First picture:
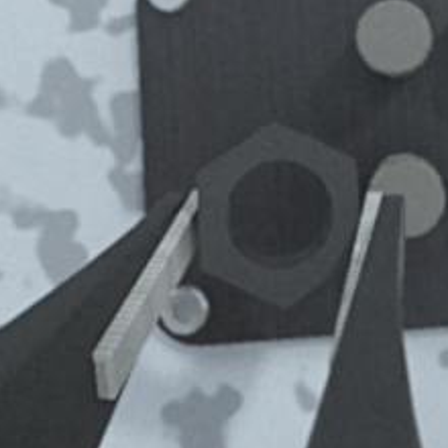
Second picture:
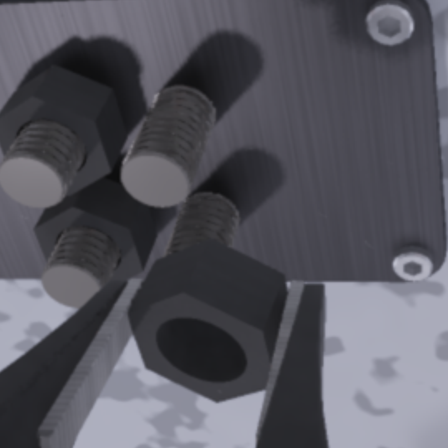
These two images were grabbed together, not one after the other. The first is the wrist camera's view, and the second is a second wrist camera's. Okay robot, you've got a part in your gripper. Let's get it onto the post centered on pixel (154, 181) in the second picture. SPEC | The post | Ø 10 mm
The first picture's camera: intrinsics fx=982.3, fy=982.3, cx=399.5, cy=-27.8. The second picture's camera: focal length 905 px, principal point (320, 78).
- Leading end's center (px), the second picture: (226, 293)
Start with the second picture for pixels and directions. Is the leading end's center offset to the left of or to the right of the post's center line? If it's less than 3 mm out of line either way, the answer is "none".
Right
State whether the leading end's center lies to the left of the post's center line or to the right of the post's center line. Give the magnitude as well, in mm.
Right, 13 mm
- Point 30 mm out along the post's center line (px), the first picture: (407, 230)
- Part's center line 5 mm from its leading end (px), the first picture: (279, 210)
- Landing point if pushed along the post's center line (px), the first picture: (297, 191)
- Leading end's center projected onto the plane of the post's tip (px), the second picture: (255, 192)
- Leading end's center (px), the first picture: (279, 206)
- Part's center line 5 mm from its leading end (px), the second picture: (212, 326)
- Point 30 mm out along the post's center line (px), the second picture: (77, 362)
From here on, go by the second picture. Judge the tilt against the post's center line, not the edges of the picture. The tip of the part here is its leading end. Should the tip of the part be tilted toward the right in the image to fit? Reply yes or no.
no
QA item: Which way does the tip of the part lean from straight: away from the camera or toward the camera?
The tip leans 4° toward the camera.
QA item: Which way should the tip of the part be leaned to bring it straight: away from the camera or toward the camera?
The tip should be leaned 4° away from the camera.
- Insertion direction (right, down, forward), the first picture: [0.00, 0.13, 0.99]
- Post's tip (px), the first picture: (406, 199)
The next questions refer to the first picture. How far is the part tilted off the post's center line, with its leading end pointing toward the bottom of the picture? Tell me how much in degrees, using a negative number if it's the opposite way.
1
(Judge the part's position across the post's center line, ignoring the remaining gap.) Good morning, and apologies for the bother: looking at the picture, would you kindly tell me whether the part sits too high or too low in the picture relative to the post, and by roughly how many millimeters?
Too high, by 1 mm
